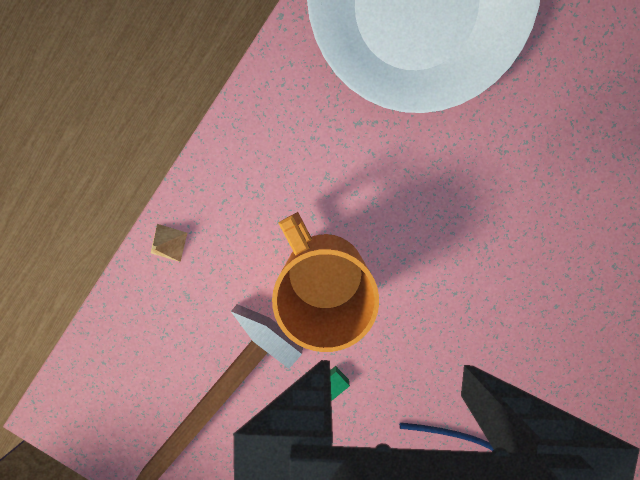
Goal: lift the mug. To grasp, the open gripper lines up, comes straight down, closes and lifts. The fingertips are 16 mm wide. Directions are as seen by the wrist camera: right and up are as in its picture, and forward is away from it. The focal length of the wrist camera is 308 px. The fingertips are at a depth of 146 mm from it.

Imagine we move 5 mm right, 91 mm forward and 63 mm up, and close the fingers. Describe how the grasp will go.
A finger hits the mug on the way in.
